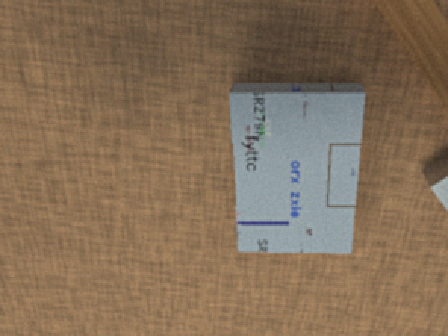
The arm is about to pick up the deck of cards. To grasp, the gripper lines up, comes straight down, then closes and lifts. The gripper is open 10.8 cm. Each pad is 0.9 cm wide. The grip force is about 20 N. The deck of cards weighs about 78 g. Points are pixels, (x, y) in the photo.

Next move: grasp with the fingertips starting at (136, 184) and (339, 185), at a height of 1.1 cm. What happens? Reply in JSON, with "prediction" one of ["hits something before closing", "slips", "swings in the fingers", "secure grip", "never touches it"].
{"prediction": "hits something before closing"}
